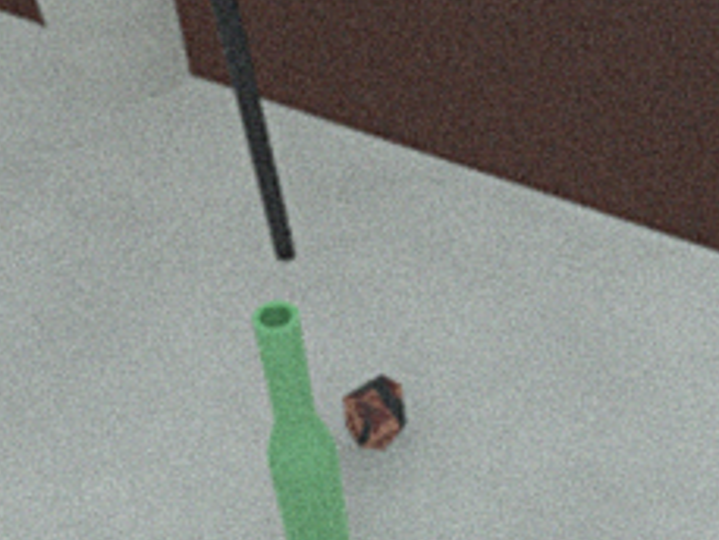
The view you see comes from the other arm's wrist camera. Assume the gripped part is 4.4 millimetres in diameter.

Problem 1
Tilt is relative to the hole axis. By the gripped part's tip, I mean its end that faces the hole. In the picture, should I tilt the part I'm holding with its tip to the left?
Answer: Yes

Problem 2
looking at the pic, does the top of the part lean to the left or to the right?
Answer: left

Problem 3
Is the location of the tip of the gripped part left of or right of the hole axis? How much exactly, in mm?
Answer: 4.5 mm right

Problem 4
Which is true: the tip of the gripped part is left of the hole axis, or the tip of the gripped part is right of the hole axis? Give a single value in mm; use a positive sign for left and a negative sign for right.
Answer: -4.5

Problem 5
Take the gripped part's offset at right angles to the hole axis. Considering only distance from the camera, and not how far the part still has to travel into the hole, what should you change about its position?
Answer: Move it closer to the camera

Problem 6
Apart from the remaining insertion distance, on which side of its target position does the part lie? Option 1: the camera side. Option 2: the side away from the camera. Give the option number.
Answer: 2
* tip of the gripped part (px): (286, 255)
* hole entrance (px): (275, 316)
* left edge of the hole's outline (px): (259, 319)
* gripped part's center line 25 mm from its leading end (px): (261, 155)
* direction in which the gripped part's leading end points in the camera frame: [0.05, 0.62, 0.78]
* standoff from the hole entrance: 12.4 mm
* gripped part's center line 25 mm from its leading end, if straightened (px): (269, 154)
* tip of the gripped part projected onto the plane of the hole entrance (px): (293, 298)
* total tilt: 3°
